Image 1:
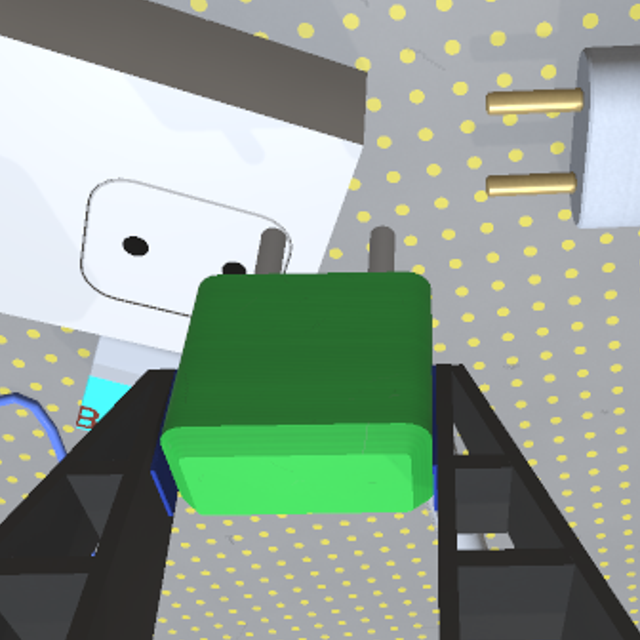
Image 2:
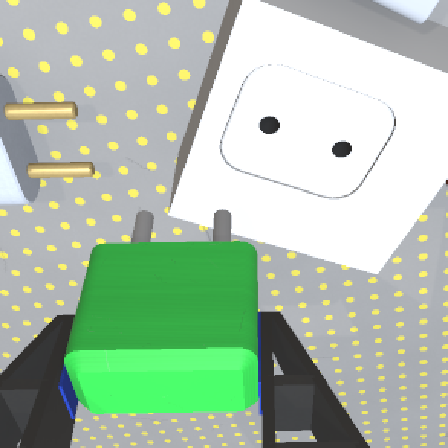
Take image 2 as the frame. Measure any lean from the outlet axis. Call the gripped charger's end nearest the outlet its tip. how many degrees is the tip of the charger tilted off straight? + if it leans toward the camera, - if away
-1.6°

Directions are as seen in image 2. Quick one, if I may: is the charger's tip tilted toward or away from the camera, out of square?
Away

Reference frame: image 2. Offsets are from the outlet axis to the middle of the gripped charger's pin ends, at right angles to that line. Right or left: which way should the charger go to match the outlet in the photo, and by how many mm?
Right, 28.9 mm

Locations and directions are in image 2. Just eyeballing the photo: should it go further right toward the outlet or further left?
It should go further right.

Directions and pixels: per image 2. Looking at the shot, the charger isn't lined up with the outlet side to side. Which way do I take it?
Right

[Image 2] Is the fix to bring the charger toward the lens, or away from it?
Toward the lens, 16.2 mm.

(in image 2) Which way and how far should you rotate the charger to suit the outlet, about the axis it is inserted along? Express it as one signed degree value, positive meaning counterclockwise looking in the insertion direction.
-21.3°

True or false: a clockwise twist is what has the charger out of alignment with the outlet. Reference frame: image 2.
False

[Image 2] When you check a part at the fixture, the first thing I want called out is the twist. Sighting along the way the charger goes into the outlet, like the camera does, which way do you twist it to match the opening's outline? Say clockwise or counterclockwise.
clockwise
